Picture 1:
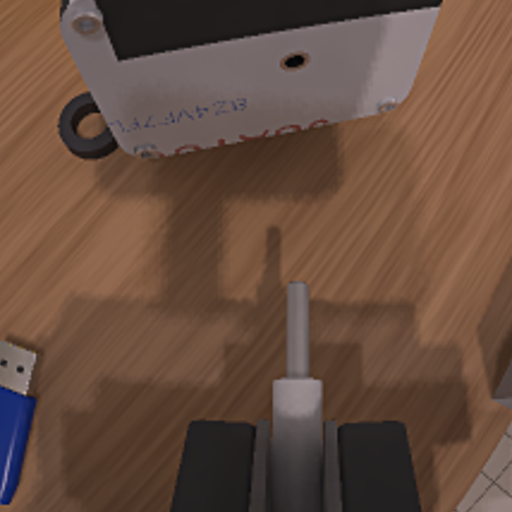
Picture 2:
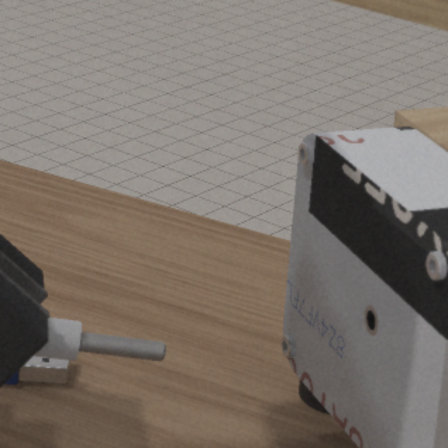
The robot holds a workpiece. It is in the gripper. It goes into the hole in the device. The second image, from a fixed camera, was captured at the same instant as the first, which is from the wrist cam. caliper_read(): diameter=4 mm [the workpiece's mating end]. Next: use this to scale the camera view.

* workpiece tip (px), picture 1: [297, 283]
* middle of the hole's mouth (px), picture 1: [294, 61]
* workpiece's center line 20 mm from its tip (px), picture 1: [297, 393]
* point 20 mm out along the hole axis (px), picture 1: [319, 148]
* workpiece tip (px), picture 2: [164, 352]
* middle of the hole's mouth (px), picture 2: [371, 320]
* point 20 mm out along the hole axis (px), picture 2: [283, 331]
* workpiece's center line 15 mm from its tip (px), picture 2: [92, 343]
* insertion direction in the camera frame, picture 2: [0.92, -0.04, 0.39]
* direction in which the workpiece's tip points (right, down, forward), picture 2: [0.97, 0.16, 0.20]
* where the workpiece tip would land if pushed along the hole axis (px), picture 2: [348, 328]
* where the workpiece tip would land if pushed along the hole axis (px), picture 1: [251, 87]
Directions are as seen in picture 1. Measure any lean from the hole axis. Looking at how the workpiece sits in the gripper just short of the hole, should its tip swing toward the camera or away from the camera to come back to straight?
Its tip should swing 10° toward the camera.
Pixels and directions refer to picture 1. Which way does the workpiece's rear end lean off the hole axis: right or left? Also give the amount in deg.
left, 13°
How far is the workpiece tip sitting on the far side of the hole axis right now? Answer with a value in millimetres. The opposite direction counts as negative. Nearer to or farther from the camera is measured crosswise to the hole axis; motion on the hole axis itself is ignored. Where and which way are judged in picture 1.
5.4
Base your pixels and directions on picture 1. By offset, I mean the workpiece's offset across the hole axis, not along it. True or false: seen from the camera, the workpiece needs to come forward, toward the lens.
True
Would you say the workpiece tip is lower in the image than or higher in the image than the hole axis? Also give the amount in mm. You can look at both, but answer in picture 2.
lower, 1.2 mm
